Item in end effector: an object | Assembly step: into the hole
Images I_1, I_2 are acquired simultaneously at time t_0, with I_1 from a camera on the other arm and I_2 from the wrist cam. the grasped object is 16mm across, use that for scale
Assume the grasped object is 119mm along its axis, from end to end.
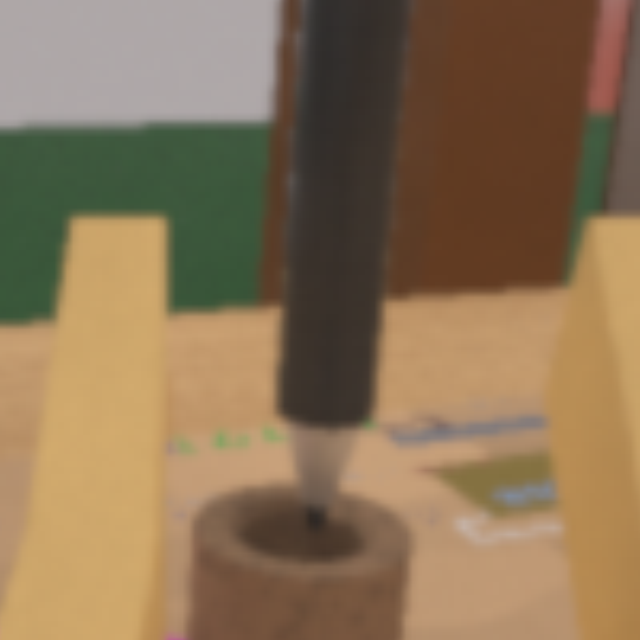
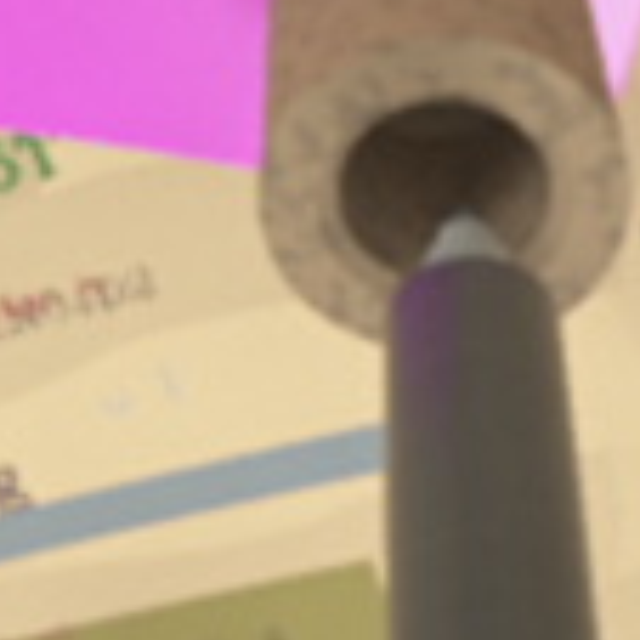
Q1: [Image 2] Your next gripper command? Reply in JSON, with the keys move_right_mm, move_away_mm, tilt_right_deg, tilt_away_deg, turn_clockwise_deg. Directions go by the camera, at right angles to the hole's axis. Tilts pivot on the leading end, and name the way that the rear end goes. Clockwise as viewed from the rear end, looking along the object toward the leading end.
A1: {"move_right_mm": -1.6, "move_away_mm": -1.2, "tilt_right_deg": 1, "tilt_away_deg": 0, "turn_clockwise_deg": 0}
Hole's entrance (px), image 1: (303, 528)
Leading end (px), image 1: (315, 530)
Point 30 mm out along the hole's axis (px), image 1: (318, 353)
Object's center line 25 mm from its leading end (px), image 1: (326, 385)
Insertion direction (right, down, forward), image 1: [-0.06, 0.93, 0.35]
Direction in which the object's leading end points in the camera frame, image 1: [-0.05, 0.93, 0.36]
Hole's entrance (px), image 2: (445, 202)
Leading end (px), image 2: (463, 213)
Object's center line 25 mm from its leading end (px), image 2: (473, 358)
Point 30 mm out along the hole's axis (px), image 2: (459, 380)
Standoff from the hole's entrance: 0.0002 m
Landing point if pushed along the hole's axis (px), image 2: (463, 212)
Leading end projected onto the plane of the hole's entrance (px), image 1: (315, 531)
